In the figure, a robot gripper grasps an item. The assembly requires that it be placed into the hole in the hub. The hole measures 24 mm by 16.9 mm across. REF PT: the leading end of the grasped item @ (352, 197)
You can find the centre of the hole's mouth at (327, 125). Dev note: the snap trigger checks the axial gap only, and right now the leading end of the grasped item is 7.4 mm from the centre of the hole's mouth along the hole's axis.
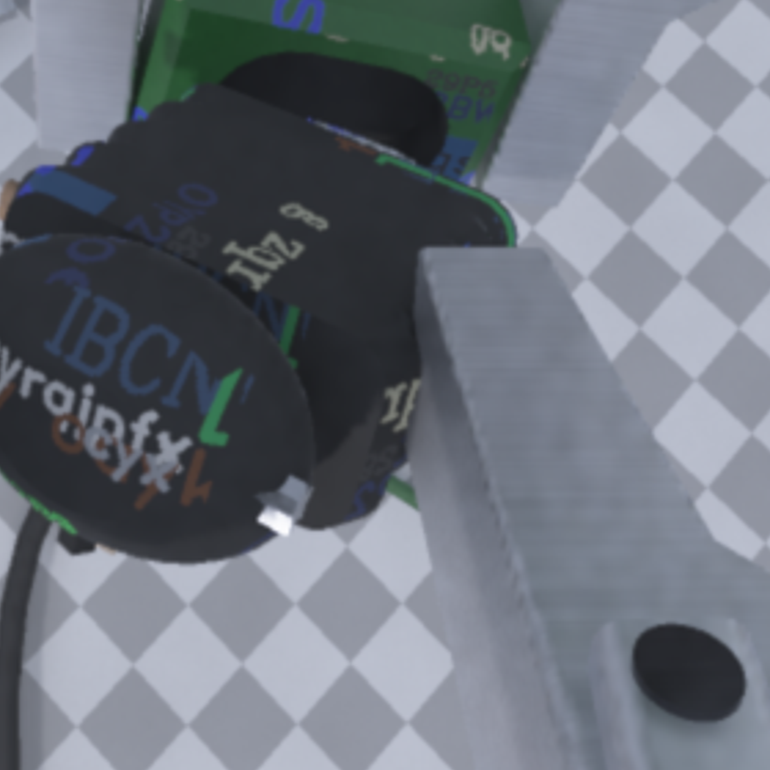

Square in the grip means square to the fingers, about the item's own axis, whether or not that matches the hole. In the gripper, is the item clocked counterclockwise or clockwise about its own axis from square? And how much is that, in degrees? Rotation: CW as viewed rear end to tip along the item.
Clockwise, 14 degrees
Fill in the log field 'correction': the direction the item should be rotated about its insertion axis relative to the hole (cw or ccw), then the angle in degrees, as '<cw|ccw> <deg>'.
cw 5
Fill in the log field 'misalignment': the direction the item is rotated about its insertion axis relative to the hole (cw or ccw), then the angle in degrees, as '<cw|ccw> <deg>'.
ccw 5
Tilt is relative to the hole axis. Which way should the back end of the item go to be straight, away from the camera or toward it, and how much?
Away from the camera, 28 degrees.
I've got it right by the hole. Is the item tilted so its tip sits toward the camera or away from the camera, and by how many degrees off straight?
Tip away from the camera, 28°
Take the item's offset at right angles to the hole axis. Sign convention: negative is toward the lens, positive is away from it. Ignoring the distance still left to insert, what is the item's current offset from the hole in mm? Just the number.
2.5
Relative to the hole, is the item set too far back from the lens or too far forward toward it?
Too far back from the lens, 2.5 mm.
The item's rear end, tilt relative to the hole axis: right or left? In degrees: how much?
Left, 22 degrees
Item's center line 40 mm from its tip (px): (145, 377)
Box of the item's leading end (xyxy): [269, 125, 439, 268]
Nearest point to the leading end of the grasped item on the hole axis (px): (331, 179)
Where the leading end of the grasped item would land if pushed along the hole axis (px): (347, 142)
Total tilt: 35 degrees
